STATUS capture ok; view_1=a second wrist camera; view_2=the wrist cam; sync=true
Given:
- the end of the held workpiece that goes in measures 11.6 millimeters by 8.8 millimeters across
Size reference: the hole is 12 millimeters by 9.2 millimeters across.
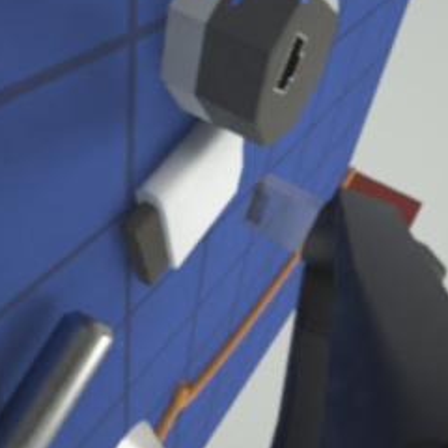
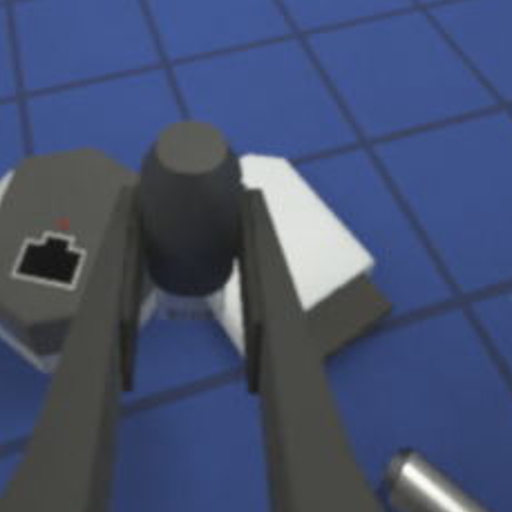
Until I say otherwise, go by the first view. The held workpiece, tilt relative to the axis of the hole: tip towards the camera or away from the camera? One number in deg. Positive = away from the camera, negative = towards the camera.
-2
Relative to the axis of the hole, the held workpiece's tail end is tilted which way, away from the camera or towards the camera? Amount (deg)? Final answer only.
away, 2°
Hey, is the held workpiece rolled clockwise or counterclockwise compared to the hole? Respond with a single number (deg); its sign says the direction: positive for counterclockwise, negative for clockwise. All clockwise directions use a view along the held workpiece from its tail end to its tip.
11
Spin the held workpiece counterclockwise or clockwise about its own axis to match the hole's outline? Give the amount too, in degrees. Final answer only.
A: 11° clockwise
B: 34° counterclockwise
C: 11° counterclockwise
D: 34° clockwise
A
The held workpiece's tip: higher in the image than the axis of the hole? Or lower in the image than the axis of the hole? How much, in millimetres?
lower, 29.9 mm
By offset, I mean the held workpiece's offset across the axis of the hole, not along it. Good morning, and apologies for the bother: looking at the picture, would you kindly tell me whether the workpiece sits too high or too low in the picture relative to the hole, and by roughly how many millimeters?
Too low, by 29.9 mm
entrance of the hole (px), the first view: (290, 63)
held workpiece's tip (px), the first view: (254, 199)
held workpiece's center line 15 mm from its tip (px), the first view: (314, 228)
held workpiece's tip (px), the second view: (190, 302)
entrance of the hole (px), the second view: (49, 263)
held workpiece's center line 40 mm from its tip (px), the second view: (191, 166)
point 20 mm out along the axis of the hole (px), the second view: (32, 209)
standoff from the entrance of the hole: 5.4 mm
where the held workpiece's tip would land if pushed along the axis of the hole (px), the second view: (190, 315)
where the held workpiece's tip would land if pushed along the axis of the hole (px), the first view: (233, 188)
